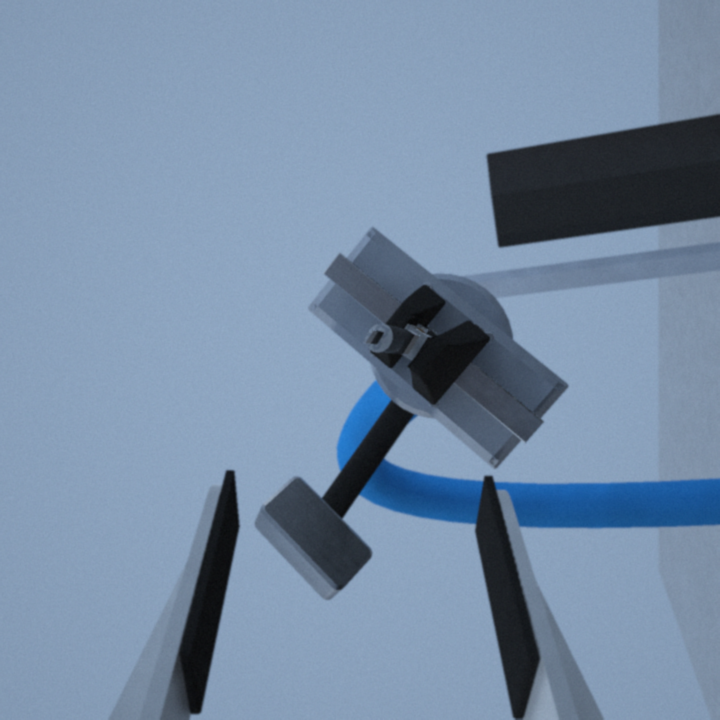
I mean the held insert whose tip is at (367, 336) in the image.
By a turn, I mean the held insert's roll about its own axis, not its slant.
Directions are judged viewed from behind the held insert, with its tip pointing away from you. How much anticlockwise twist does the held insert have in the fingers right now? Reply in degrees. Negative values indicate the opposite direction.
-7
